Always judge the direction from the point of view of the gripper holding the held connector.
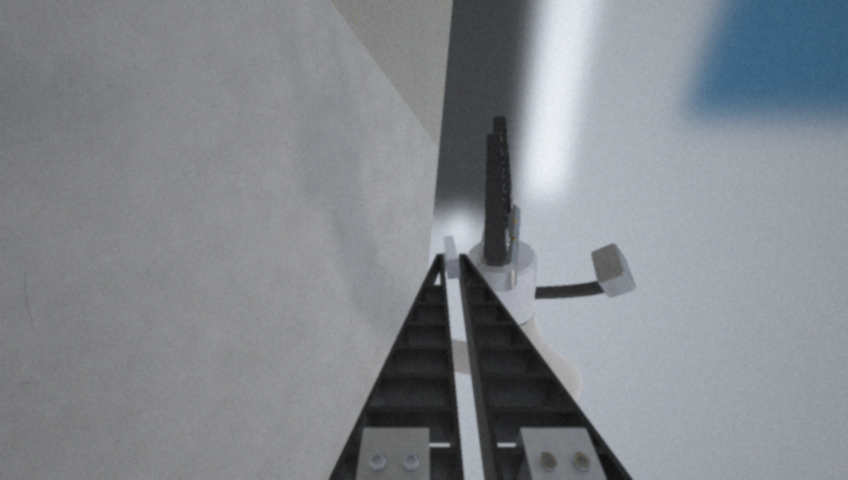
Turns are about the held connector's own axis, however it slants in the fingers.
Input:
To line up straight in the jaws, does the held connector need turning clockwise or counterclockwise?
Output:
clockwise

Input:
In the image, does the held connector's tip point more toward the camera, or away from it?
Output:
away
